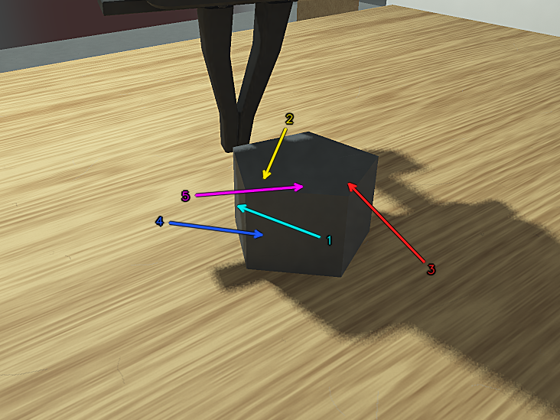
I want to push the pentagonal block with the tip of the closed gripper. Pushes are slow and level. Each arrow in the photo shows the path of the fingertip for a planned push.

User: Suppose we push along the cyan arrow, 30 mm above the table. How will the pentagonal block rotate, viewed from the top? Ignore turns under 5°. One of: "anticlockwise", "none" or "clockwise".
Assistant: clockwise
